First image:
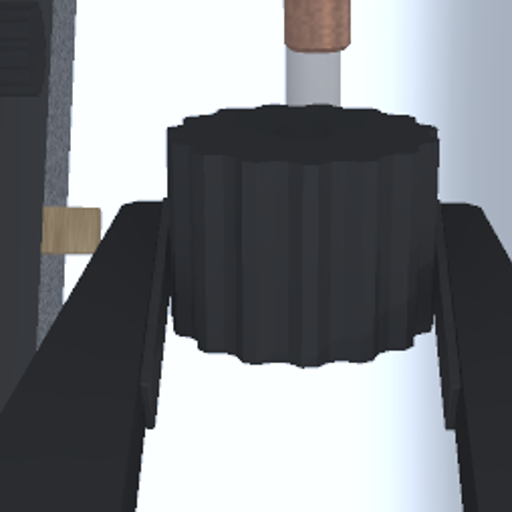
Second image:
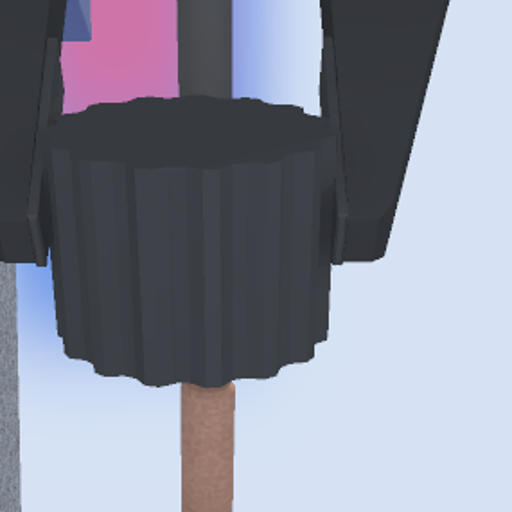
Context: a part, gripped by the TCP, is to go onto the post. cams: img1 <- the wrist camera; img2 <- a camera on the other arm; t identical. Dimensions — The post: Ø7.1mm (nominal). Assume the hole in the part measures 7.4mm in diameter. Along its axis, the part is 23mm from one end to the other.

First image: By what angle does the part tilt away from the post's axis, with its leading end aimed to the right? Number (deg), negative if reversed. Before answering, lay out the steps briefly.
Leading end at [303, 131]
20 mm back along its center line: [302, 294]
If it were straight, that would be at [305, 294]
The difference has a component of 3.2 px to the left
At about 8.36 px/mm, that's 3.2 / 8.36 = 0.4 mm
Its tail end leans asin(0.4 / 20) = 1° that way, so its leading end points to the right
Answer: 1
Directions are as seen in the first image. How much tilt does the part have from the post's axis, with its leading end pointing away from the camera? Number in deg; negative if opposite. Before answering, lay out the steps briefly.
Leading end at [303, 131]
20 mm back along its center line: [302, 294]
If it were straight, that would be at [305, 294]
The difference has a component of 0.0 px further from the camera
At about 2.86 px/mm, that's 0.0 / 2.86 = 0.0 mm
Its tail end leans asin(0.0 / 20) = 0° that way
Answer: 0
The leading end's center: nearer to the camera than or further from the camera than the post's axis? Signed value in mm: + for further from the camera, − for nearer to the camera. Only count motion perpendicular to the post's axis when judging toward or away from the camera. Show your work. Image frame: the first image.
The first image: leading end at [303, 131], post at [317, 48]
The second image: leading end at [193, 329], post at [207, 382]
Let g be the gap along the axis, d the offset away from the first image's camera, and s the offset to the right in the first image
s ≈ -1.7 mm
In the first image it looks 9.4 mm out along the axis: 0.99 g - 0.16 d = 9.4
In the second image it looks 6.1 mm out along the axis: 0.9 g - 0.43 d = 6.1
Solving: g = 10.9 mm, d = 8.6 mm
Answer: 8.6
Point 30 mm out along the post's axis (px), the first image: [320, 313]
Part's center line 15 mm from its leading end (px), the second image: [190, 201]
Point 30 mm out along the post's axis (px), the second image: [209, 142]
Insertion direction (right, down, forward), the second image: [-0.02, 0.83, 0.55]
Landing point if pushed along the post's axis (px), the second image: [193, 413]
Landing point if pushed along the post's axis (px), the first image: [301, 36]
